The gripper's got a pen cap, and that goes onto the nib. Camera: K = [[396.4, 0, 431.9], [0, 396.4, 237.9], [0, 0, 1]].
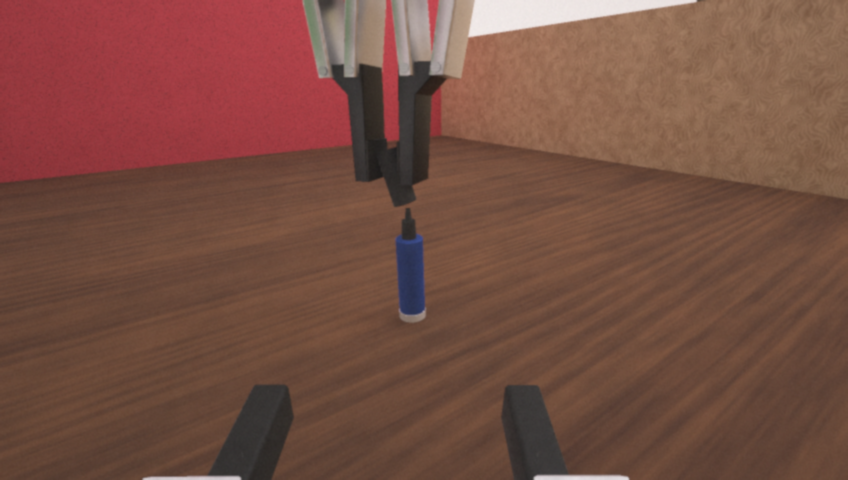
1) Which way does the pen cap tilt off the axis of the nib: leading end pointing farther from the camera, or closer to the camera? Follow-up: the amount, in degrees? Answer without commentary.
closer, 8 deg
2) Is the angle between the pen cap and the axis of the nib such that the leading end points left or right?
right
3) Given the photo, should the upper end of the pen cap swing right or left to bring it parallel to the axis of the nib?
right
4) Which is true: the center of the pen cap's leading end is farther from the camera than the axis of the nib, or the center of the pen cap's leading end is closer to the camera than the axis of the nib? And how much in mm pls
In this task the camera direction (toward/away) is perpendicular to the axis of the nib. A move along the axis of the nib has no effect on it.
farther, 3.5 mm
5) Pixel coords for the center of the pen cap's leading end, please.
(405,203)
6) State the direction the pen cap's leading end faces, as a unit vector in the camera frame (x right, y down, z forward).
[0.30, 0.92, 0.24]
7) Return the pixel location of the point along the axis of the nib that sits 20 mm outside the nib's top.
(406,171)
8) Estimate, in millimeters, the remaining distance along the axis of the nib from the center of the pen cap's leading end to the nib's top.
2.1 mm
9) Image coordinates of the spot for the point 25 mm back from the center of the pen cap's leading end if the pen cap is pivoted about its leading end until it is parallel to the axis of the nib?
(403,157)
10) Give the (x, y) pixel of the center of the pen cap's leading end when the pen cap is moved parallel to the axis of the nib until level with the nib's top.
(405,206)
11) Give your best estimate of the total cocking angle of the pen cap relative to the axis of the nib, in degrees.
18 deg
